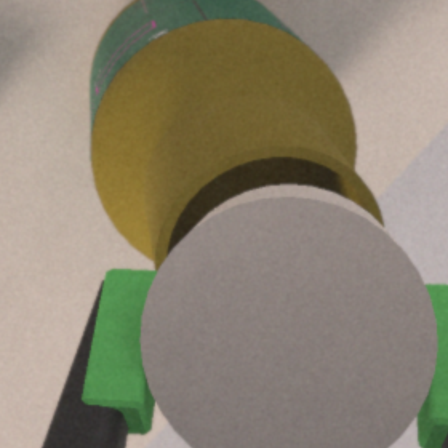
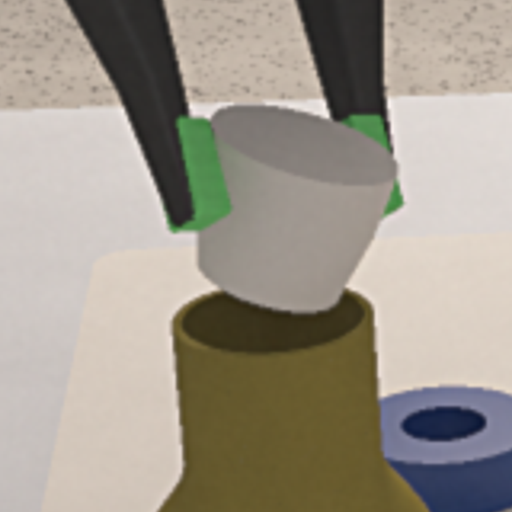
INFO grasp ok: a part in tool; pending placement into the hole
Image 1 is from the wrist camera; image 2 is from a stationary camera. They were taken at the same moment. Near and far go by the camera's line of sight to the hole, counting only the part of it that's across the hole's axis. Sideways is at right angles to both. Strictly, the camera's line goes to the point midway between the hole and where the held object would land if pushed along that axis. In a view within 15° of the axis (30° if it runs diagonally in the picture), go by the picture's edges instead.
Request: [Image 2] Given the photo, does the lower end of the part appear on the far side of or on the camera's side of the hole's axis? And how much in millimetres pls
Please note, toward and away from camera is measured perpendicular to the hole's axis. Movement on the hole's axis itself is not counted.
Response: camera's side, 0.8 mm
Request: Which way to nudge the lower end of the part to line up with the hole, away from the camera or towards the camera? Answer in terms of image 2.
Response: away
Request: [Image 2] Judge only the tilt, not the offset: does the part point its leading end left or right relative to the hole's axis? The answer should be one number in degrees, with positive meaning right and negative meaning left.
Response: -18.4
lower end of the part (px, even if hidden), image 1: (290, 277)
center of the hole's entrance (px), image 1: (273, 256)
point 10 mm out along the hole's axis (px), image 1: (289, 293)
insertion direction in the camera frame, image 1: [-0.19, -0.31, 0.93]
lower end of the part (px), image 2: (267, 279)
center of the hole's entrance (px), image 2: (272, 317)
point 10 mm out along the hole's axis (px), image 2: (268, 257)
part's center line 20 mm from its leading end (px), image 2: (300, 161)
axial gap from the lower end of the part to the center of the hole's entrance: 6.8 mm
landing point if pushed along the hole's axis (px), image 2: (270, 319)
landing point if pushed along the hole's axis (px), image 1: (279, 253)
